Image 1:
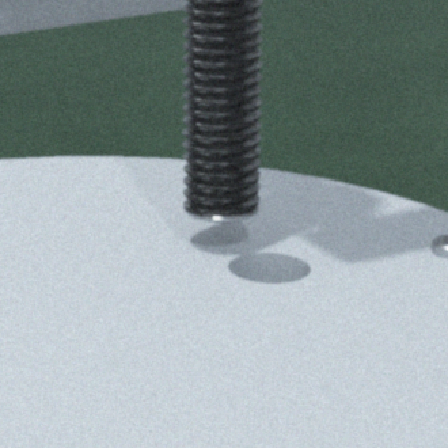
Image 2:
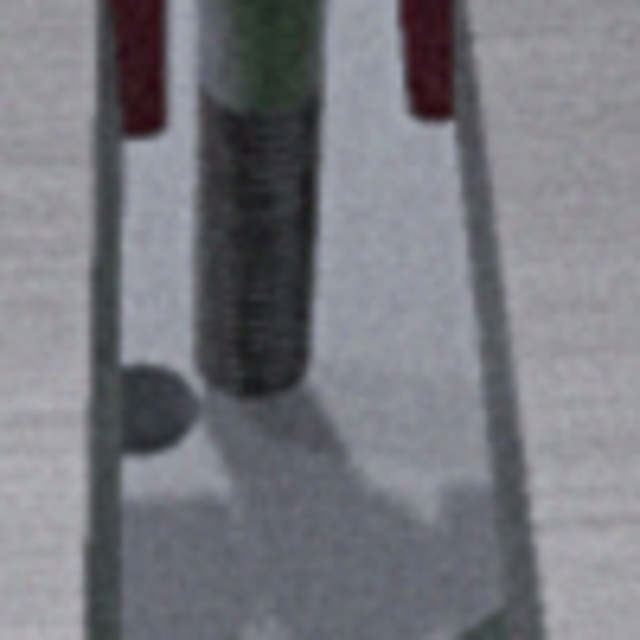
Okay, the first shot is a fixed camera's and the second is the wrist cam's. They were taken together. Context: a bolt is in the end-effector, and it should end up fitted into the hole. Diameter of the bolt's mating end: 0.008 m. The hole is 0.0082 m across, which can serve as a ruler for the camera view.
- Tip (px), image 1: [221, 211]
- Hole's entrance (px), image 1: [269, 267]
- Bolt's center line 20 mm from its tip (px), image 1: [222, 19]
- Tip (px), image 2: [251, 360]
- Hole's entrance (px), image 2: [137, 409]
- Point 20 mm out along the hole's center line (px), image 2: [121, 213]
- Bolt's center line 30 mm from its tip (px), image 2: [261, 42]
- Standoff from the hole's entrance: 0.36 cm
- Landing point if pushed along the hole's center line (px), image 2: [252, 393]
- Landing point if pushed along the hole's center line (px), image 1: [220, 244]
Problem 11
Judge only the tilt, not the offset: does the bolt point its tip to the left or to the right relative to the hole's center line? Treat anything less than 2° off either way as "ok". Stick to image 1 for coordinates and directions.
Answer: ok
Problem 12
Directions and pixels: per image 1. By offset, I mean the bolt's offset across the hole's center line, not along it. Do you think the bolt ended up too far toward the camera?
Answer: No
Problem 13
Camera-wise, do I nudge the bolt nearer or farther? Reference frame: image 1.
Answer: nearer
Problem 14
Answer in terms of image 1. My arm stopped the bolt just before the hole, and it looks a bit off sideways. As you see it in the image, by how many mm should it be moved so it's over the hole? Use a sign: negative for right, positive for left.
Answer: -5.0 mm
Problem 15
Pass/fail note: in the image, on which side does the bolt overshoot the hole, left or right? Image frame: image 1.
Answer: Left
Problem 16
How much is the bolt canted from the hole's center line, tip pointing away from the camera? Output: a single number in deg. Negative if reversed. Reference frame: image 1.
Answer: -2
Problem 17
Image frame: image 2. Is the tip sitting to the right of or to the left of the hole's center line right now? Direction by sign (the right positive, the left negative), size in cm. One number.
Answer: 0.77
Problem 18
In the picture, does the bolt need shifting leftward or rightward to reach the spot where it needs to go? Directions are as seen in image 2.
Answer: It needs shifting leftward.
